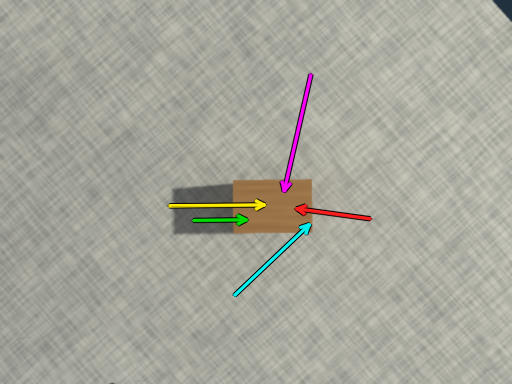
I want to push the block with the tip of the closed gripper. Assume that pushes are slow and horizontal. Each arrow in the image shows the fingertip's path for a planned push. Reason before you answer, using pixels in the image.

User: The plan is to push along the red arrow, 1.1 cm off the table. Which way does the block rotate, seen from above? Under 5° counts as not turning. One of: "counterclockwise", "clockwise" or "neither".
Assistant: Center of mass: (271, 205)
Path: (369, 218) to (297, 208)
The line of the push goes through the center of mass.
That leaves almost no lever to turn it.
Answer: neither
